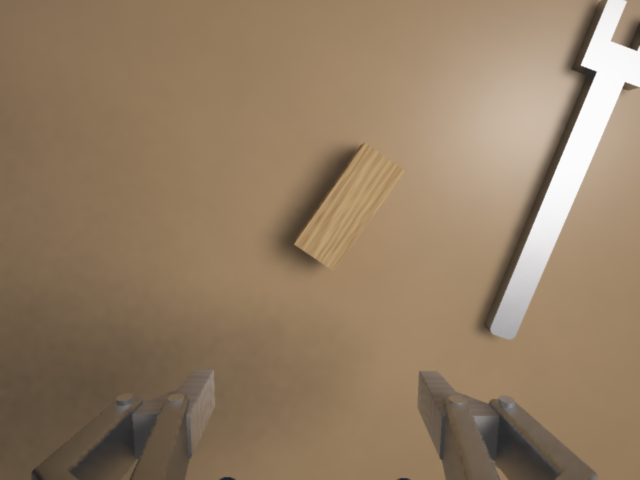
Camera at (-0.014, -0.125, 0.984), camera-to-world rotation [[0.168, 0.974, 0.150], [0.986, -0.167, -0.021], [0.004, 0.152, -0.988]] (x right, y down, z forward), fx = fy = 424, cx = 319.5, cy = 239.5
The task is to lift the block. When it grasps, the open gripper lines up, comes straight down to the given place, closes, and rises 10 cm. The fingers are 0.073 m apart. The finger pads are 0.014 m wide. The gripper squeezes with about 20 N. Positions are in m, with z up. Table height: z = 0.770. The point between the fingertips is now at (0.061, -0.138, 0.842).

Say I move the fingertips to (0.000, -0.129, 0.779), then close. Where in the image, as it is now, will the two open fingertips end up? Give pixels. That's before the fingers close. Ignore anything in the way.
(238, 204) and (389, 205)

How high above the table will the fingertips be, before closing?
0.009 m

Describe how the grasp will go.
It's held firmly, and lifts cleanly.
